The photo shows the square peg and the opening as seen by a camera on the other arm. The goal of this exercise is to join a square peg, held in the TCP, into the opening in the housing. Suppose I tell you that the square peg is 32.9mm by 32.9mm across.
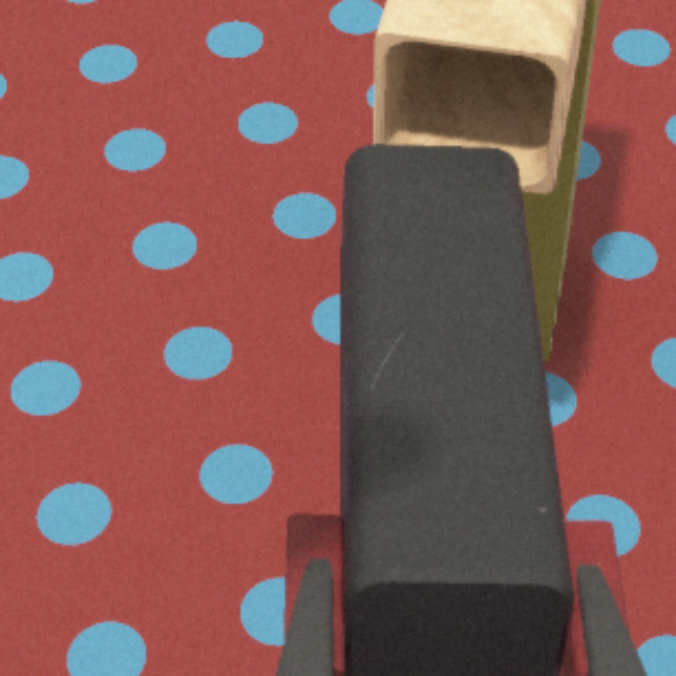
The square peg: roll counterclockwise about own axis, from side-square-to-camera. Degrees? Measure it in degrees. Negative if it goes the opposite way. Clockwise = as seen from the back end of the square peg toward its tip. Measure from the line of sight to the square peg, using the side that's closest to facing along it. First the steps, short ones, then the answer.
Across its tip, its midline runs from [348, 207] to [506, 212]
Square to the camera, that would run from [348, 214] to [506, 204]
So it's rolled about 7° clockwise
Answer: -7
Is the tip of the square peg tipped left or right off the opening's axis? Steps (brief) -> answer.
Tip at [427, 209]
50 mm back along its center line: [439, 395]
If it were straight, that would be at [377, 411]
The difference has a component of 56.4 px right
At about 5.84 px/mm, that's 56.4 / 5.84 = 9.7 mm
Its back end leans asin(9.7 / 50) = 11° that way, so its tip points left
Answer: left
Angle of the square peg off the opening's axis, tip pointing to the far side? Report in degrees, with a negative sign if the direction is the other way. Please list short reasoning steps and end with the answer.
If it were straight, the square peg would be seen about 46° from end-on
It's seen about 39° from end-on
Its back end leans 46 - 39 = 7° to the near side, so its tip points to the far side
Answer: 7
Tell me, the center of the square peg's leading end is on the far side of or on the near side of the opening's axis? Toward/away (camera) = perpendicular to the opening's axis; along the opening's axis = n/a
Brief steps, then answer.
Tip at [427, 209], opening at [466, 115]
Gap along the axis ≈ 18.9 mm
Pushed straight in, it lands at [444, 143]
Its miss has a component of 32.5 px to the far side
Scale that way ≈ 3.67 px/mm
Offset = 32.5 / 3.67 = 8.9 mm
Answer: far side
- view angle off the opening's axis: 43 deg
